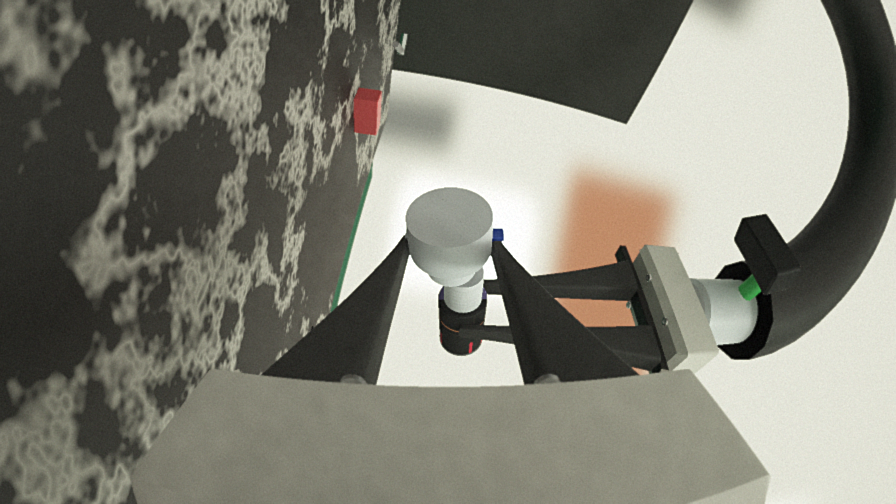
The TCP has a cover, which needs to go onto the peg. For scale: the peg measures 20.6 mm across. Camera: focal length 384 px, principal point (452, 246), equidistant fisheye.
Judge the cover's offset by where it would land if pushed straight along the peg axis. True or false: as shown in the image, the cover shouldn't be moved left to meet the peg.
True
